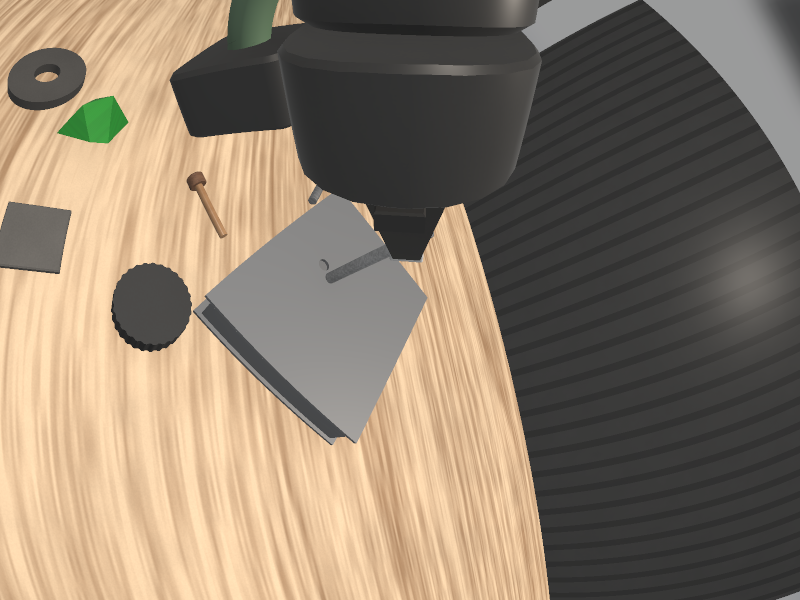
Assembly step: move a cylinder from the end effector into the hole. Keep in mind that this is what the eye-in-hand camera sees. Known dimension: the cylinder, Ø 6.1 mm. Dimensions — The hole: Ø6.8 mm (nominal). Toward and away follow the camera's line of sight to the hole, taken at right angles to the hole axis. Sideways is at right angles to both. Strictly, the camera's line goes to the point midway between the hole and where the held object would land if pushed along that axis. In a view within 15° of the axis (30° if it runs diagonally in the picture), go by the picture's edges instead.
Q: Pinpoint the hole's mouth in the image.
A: (323, 264)
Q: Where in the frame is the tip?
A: (329, 278)
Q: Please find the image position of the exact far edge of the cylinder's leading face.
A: (333, 275)
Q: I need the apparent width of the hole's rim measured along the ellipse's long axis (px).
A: 13 px
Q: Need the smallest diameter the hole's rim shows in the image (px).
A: 9 px
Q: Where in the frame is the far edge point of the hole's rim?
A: (327, 262)
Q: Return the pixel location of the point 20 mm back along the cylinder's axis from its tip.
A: (356, 265)
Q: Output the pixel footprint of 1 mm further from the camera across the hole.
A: 1.3
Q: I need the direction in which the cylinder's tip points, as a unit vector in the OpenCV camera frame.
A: [-0.77, 0.28, 0.57]
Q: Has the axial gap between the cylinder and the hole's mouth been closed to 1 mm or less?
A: Yes
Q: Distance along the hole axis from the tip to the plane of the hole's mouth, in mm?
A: 0.4 mm
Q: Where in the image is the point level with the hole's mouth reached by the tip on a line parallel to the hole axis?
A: (329, 278)
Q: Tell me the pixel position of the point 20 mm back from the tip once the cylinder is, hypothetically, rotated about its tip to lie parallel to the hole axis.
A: (353, 262)
